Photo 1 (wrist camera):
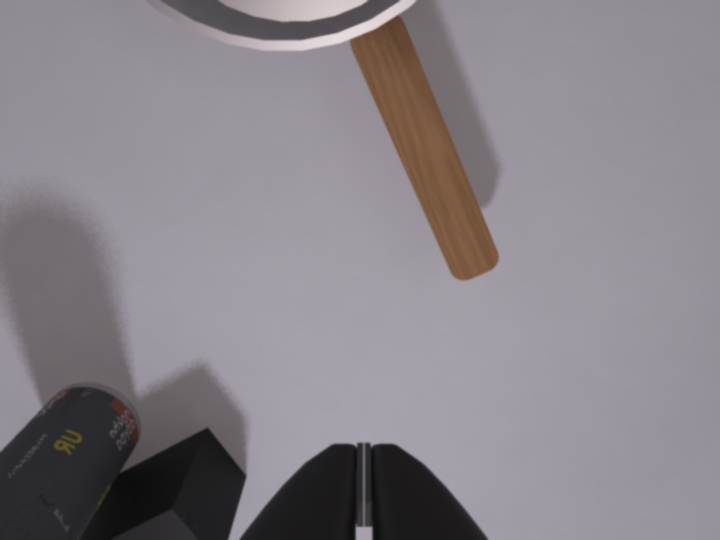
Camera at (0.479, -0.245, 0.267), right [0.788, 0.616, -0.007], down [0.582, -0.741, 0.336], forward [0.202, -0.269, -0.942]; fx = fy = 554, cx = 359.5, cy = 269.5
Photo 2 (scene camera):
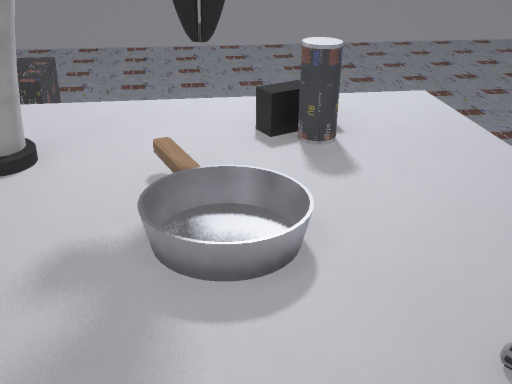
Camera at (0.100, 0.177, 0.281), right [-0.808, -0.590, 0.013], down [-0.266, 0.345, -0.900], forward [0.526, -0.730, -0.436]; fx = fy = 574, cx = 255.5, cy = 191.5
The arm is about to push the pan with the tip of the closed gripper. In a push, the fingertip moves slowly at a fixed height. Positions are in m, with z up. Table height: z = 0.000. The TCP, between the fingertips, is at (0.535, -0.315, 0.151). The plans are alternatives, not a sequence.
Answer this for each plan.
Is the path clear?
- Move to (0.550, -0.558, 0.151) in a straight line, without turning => Yes.
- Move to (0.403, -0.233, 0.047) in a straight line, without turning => Yes.
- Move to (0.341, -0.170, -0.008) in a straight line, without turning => No.
